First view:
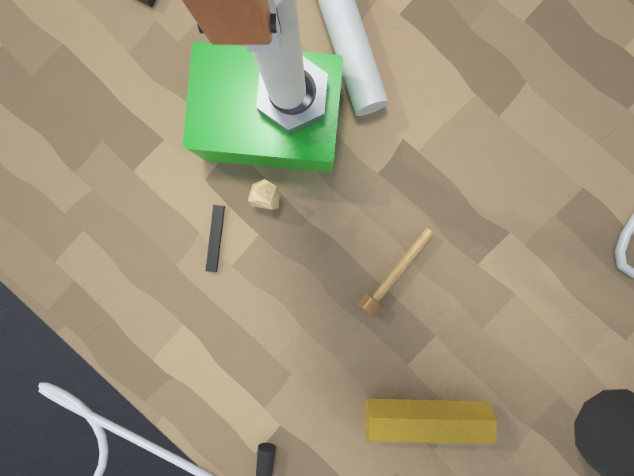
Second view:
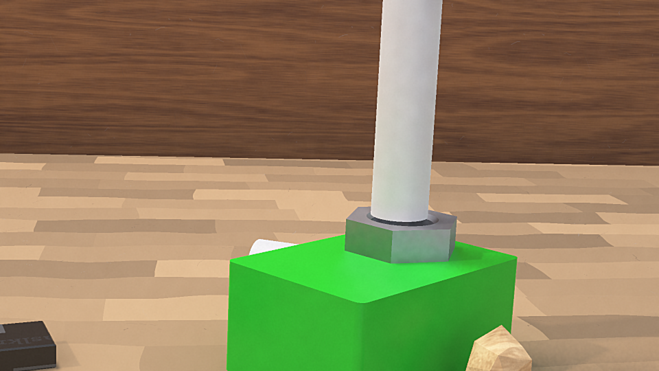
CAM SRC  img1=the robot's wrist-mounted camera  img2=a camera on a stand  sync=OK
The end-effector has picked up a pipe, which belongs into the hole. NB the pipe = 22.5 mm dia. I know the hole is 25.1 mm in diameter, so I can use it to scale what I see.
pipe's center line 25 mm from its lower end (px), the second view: (403, 152)
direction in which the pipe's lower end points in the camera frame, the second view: [-0.05, 0.98, 0.19]
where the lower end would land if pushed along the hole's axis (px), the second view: (398, 218)
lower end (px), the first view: (287, 90)
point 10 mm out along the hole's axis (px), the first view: (290, 84)
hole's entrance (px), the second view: (402, 217)
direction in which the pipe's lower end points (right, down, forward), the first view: [0.01, -0.01, 1.00]
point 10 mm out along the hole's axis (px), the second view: (404, 192)
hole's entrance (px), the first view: (292, 90)
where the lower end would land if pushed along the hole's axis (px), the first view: (287, 91)
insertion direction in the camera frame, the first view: [0.01, -0.01, 1.00]
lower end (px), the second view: (399, 215)

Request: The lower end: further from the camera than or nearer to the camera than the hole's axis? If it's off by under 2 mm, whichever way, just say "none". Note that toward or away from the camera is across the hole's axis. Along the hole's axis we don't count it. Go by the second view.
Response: nearer

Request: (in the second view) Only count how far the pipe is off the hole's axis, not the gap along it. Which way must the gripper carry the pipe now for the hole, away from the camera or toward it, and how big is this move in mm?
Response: Away from the camera, 2 mm.

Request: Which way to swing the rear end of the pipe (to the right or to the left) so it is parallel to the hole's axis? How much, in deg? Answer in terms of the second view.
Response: 0°
